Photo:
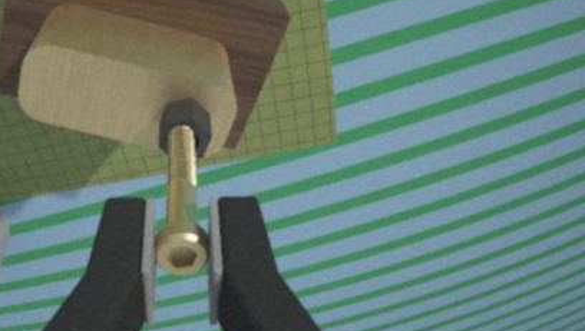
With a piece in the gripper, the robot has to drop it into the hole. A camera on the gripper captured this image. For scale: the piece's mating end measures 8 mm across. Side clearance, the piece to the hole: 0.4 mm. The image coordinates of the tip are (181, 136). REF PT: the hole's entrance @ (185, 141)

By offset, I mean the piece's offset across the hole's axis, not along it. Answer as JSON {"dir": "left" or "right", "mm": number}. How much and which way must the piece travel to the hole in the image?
{"dir": "right", "mm": 1}

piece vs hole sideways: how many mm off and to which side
1 mm, left

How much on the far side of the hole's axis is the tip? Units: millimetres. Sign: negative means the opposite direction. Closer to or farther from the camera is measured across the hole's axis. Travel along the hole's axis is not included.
-3

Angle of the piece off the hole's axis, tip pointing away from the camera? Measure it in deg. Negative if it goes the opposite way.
+6
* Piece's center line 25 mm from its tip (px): (181, 182)
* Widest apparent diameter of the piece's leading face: 25 px
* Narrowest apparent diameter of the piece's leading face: 22 px
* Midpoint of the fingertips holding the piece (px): (181, 227)
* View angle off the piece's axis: 29°
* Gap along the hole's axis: 2 mm
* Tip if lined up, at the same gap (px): (185, 145)
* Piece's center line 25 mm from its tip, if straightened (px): (182, 190)
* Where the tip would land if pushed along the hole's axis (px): (181, 133)
